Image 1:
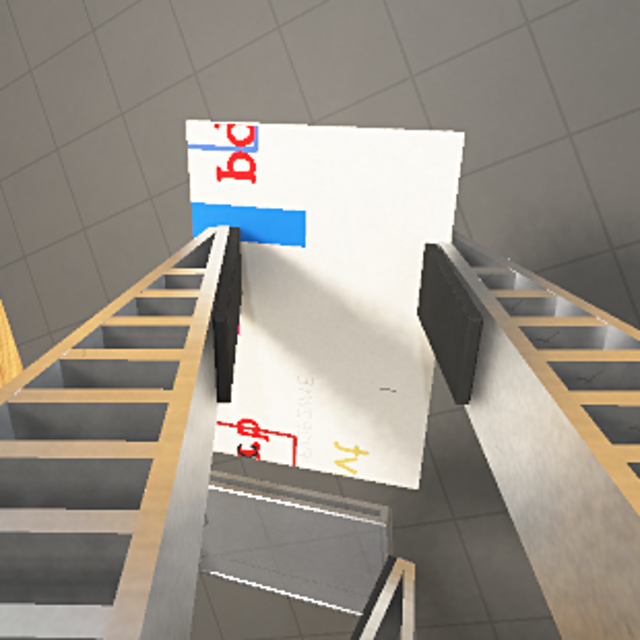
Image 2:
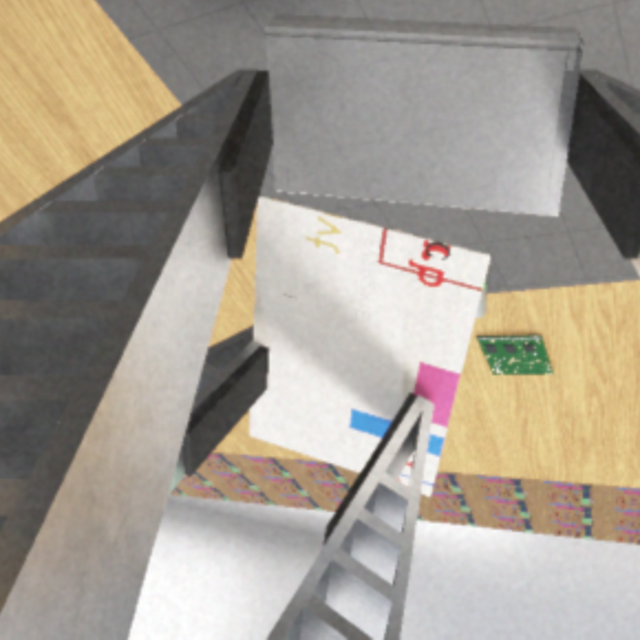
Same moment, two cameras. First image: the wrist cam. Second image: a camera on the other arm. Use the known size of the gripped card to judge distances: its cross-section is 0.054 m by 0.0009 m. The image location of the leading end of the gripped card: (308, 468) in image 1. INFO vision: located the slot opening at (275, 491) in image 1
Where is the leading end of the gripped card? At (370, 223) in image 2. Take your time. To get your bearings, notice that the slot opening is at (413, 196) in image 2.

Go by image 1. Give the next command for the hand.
Swing the gripped card's tail end 7 degrees to the left, pivoting on its tip. Twist it 6 degrees clockwise, as seen from its tail end. Move the gripped card 9.2 mm to the left and 2.7 mm away from the viewer. Then guide it straight in.
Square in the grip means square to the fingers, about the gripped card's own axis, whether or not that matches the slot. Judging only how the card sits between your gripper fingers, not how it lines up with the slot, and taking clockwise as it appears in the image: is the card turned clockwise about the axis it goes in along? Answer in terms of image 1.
Yes
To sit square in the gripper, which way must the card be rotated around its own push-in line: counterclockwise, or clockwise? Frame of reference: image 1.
It must be rotated counterclockwise, by 14 degrees.
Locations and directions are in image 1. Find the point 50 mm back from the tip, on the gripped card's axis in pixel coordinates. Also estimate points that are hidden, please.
(313, 292)
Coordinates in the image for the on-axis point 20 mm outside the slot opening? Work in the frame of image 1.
(265, 431)
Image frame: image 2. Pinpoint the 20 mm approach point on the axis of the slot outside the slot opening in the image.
(410, 272)
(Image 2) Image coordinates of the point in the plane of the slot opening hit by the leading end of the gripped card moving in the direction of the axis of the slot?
(370, 189)
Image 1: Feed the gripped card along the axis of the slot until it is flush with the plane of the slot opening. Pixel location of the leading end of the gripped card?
(311, 494)
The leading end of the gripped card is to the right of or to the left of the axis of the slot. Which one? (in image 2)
left
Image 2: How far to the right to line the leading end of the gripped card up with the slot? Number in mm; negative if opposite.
9.3
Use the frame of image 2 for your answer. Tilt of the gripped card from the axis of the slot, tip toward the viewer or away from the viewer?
toward
